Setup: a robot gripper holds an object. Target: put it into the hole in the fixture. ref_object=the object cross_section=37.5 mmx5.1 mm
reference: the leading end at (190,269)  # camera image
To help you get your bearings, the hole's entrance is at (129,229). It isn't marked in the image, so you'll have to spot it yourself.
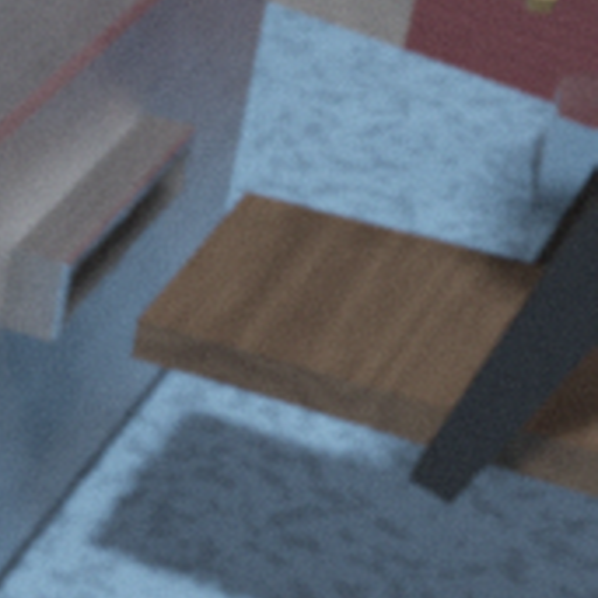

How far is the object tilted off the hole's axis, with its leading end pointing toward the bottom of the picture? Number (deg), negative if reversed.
1
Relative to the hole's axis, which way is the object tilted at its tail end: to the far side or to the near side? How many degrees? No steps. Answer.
0°
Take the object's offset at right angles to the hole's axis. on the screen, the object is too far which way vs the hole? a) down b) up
a
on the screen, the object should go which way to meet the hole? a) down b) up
b
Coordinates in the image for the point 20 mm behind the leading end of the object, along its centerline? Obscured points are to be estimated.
(365,317)
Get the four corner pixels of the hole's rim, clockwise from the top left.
(190,144), (181,191), (63,322), (71,271)
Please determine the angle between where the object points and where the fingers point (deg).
73°
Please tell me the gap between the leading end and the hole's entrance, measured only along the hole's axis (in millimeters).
7.9 mm
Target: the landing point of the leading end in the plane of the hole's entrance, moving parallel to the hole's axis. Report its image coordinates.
(125,251)
